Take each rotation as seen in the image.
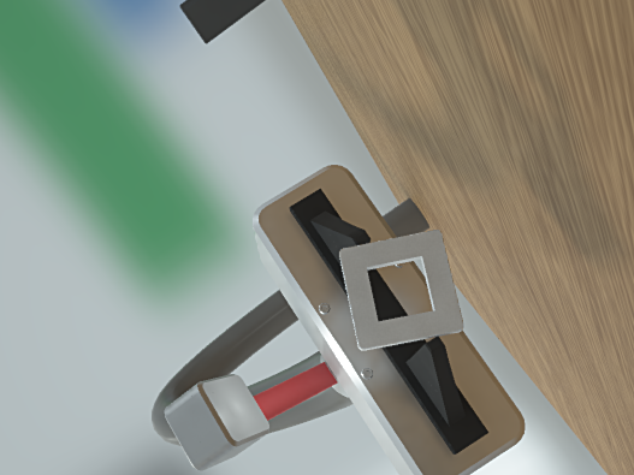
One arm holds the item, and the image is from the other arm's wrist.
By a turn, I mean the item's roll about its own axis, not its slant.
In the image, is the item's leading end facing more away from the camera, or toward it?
Toward

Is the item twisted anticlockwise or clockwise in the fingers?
Clockwise
